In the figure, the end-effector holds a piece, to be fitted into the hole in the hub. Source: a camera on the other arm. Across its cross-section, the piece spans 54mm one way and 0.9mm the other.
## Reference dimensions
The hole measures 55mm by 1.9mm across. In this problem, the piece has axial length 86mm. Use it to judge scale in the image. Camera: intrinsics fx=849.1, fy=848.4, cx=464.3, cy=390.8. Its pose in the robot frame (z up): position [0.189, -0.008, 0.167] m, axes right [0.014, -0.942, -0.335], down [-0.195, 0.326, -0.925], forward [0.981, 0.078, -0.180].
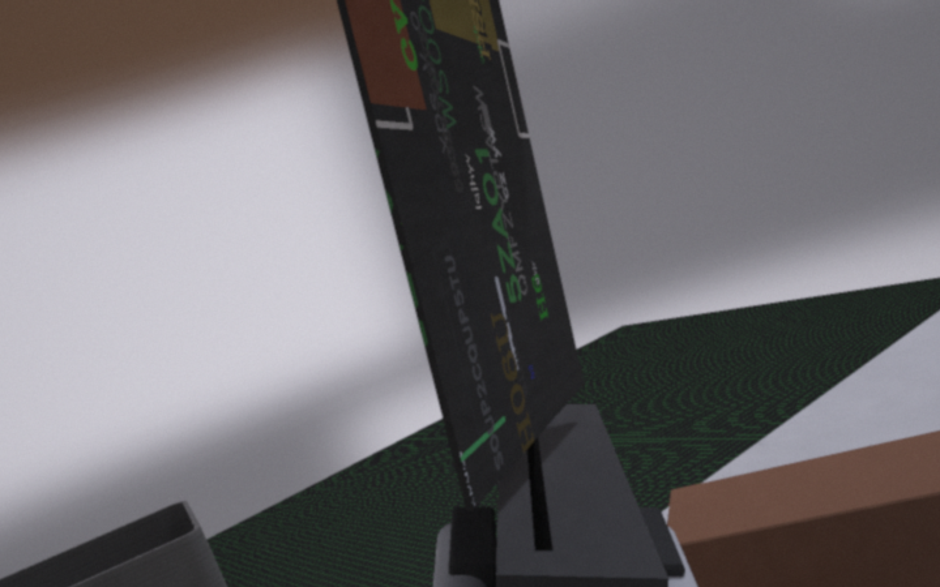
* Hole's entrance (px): (535, 467)
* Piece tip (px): (538, 434)
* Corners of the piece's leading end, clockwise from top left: (577, 387), (582, 387), (478, 505), (470, 506)
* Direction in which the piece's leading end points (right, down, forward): [0.24, 0.96, 0.18]
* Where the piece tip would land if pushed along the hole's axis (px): (537, 467)

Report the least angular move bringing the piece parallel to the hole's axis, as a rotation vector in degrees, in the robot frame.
[14, -3, 0]

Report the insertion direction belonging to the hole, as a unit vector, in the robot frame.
[0.03, 0.34, -0.94]

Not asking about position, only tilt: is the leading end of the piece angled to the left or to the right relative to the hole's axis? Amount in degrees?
Right, 14°

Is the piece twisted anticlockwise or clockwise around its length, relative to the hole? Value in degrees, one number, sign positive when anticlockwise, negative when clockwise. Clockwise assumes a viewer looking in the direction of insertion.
-18

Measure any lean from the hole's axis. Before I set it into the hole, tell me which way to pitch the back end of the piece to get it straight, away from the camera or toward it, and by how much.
Toward the camera by 2°
